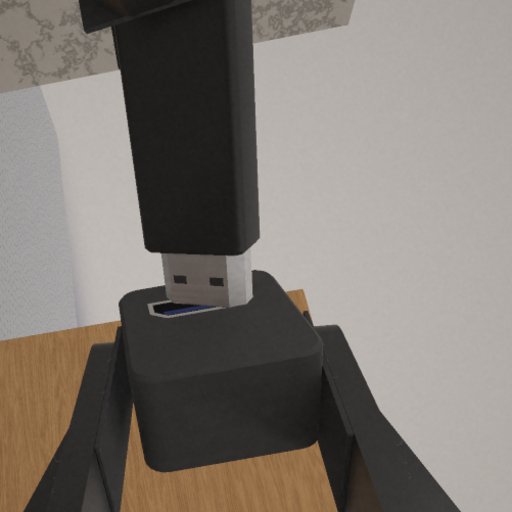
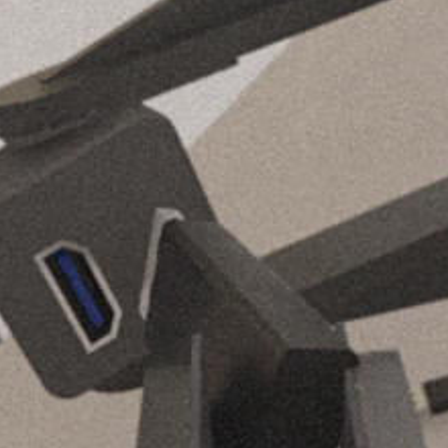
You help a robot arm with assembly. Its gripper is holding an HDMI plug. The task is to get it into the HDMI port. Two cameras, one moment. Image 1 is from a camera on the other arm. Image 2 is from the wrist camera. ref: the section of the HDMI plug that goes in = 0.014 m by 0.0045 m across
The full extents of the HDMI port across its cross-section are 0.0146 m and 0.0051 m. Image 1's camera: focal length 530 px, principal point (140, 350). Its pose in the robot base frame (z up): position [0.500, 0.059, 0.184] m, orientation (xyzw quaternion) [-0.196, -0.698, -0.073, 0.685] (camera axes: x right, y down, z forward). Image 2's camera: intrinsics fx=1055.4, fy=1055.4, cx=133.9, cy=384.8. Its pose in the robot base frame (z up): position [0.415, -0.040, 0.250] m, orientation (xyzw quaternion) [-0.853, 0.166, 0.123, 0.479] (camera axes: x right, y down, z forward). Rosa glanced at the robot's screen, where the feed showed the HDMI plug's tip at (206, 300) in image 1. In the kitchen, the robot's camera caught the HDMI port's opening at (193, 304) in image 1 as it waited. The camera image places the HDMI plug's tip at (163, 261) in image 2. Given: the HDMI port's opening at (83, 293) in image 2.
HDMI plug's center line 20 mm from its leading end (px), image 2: (208, 316)
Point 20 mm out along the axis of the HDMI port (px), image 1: (182, 197)
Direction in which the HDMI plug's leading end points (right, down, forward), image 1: [0.14, 0.88, 0.45]

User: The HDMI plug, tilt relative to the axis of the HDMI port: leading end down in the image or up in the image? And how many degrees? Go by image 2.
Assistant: 1° up

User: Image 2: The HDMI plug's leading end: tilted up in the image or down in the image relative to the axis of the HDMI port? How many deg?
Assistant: 1° up
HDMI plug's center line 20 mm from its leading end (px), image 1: (194, 172)
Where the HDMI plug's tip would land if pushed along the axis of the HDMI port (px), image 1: (209, 332)

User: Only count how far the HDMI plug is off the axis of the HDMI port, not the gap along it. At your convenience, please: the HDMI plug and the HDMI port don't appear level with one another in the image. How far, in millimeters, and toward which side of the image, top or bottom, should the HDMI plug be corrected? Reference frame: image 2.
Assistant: Toward the bottom, 5 mm

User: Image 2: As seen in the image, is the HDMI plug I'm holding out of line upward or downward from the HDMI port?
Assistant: upward

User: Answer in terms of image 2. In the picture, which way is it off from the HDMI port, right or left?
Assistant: right

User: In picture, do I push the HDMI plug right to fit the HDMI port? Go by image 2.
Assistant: No
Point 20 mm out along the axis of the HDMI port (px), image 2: (129, 346)

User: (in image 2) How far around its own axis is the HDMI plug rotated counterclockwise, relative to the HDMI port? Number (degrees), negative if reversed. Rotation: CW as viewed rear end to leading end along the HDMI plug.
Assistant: -35

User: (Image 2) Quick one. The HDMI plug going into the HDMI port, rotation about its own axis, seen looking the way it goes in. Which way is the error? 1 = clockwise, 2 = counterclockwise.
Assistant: 1
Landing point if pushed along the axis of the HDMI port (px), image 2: (148, 248)

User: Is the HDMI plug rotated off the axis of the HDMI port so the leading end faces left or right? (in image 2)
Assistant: Right

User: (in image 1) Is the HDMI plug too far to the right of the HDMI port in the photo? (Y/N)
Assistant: Y

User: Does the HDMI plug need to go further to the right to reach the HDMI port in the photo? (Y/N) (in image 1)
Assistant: N
